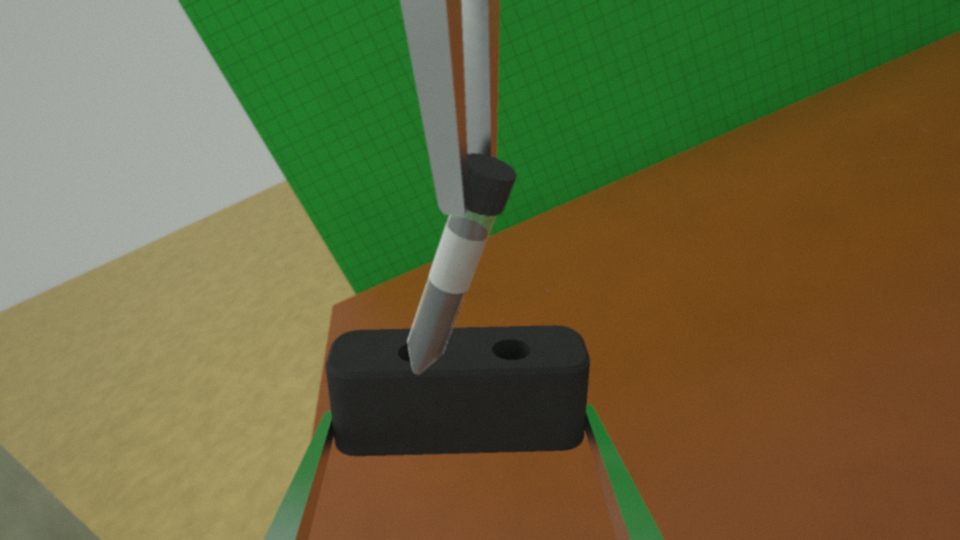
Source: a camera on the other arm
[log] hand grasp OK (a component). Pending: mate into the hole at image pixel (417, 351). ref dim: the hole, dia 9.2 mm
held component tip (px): [416, 371]
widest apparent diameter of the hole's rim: 39 px
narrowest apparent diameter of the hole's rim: 21 px
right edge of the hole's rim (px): [436, 350]
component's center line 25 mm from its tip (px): [449, 280]
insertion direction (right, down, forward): [0.01, 0.90, 0.43]
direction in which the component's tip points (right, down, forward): [-0.30, 0.80, 0.51]
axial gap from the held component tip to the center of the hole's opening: 2.7 mm
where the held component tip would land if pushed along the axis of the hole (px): [417, 381]
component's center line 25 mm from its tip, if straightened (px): [411, 268]
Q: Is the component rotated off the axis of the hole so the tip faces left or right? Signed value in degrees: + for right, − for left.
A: -17
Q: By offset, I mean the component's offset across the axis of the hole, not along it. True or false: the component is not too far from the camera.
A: True
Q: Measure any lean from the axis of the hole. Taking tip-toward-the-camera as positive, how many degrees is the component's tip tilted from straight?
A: -9 degrees
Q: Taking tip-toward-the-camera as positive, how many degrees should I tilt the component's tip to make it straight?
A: 9 degrees
